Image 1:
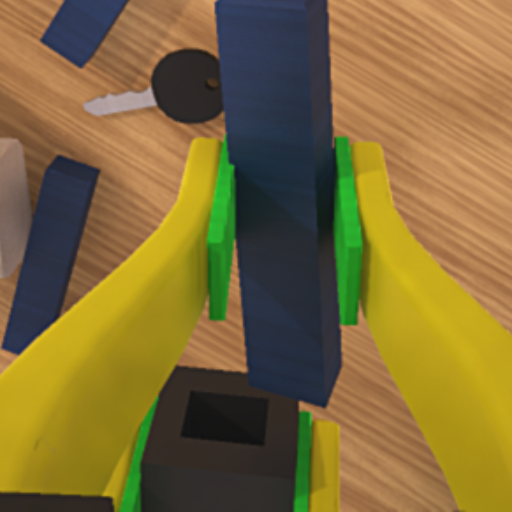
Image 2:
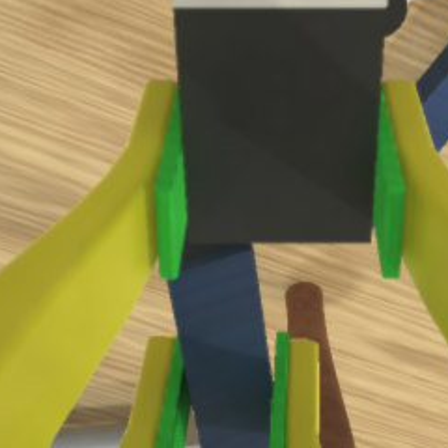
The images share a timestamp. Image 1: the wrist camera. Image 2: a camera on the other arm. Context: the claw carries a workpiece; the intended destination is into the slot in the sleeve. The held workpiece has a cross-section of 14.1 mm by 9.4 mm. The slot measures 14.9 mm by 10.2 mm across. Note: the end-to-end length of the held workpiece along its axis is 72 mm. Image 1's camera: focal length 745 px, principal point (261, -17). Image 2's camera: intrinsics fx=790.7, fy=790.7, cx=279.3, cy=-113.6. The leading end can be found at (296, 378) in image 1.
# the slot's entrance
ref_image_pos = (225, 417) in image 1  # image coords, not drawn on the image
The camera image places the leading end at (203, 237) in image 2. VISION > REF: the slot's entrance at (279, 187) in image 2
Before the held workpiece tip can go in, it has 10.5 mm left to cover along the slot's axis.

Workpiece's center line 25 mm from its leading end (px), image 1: (288, 261)
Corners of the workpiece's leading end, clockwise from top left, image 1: (271, 352), (337, 370), (323, 407), (253, 386)
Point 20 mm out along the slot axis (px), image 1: (228, 326)
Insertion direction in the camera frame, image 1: [-0.03, 0.96, 0.29]
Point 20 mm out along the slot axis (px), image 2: (279, 277)
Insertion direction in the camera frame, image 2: [0.00, -0.91, -0.41]
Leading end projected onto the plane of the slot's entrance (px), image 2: (201, 188)
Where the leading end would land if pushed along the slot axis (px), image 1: (293, 425)

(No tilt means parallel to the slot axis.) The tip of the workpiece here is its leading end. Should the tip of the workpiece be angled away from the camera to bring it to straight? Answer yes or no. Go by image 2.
no

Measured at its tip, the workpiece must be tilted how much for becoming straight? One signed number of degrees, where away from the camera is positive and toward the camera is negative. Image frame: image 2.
-3°

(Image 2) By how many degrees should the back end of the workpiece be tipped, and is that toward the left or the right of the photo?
5°, toward the left.

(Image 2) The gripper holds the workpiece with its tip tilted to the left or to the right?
The tip is tilted to the left.

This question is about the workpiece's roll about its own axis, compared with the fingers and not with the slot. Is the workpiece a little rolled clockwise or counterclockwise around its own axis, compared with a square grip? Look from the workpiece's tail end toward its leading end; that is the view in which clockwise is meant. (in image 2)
Clockwise

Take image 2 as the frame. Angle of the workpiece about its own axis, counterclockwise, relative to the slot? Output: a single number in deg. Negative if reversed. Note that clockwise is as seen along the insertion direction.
-17

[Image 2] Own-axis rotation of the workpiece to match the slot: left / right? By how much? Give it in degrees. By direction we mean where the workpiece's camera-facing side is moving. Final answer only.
17 degrees left

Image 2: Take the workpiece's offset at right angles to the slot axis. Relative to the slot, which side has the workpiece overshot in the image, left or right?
Left

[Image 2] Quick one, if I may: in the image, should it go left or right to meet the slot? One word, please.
right
